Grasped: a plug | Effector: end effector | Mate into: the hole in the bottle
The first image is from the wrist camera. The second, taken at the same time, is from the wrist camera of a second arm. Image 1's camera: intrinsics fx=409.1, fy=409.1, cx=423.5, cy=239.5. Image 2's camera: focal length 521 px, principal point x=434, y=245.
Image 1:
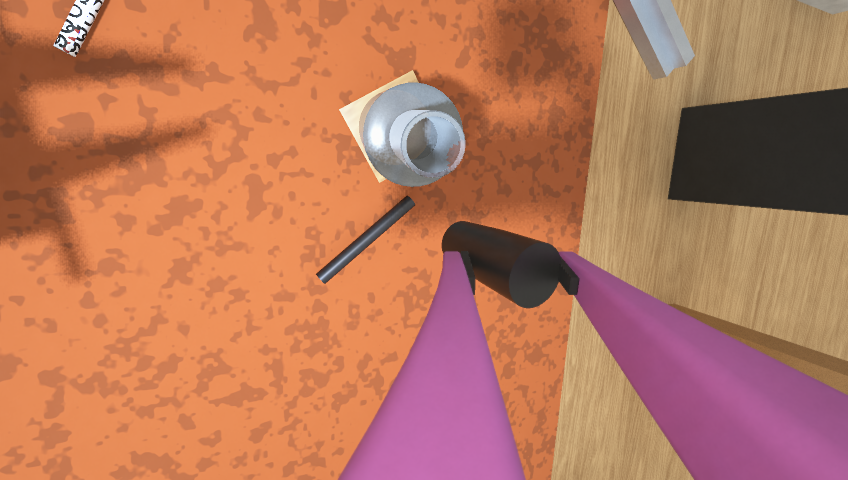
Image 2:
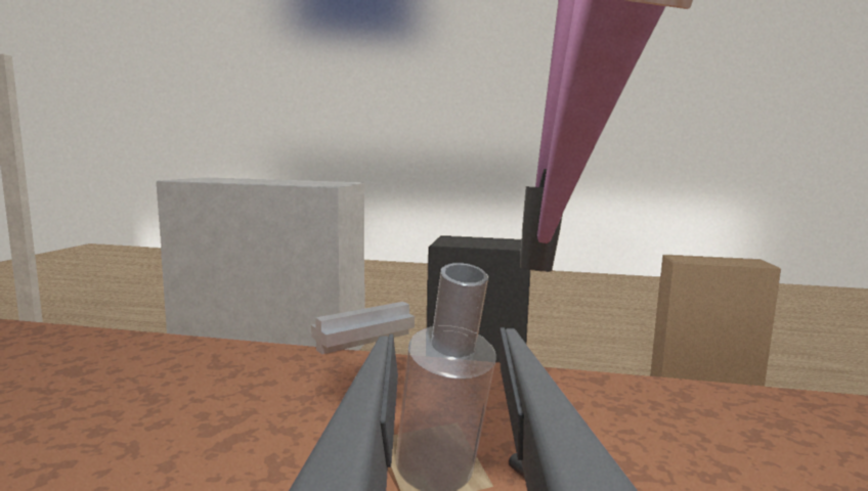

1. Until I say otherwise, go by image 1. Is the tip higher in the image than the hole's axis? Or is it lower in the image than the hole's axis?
Lower
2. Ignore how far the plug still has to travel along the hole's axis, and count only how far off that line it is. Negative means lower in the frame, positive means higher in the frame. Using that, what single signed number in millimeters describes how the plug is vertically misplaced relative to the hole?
-34.8 mm
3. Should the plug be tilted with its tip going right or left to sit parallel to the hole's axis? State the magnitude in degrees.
Right, 18°
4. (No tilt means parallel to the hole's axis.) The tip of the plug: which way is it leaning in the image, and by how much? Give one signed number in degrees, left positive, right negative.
18°
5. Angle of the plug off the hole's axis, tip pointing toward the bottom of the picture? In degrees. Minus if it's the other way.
+2
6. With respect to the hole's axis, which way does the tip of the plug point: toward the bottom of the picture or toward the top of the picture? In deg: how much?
Down, 2°
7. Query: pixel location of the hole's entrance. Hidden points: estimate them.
x=433, y=145
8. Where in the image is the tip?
x=460, y=242
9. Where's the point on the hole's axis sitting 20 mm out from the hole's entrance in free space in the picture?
x=446, y=151
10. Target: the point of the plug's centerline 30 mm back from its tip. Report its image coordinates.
x=513, y=265
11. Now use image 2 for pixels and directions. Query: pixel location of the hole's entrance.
x=464, y=273
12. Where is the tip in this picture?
x=536, y=269
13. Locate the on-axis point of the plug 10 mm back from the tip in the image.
x=538, y=249
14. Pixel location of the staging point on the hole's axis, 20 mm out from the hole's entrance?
x=470, y=235
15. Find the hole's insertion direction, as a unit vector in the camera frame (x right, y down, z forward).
[-0.12, 0.91, 0.40]
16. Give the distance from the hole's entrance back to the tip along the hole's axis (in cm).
0.35 cm
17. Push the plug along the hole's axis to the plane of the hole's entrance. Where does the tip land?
x=534, y=275
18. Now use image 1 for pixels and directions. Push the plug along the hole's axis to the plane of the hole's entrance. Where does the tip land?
x=457, y=239
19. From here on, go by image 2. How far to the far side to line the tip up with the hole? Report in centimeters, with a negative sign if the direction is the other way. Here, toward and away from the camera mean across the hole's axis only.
-1.32
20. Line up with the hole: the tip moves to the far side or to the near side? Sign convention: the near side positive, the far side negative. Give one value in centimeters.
+1.32
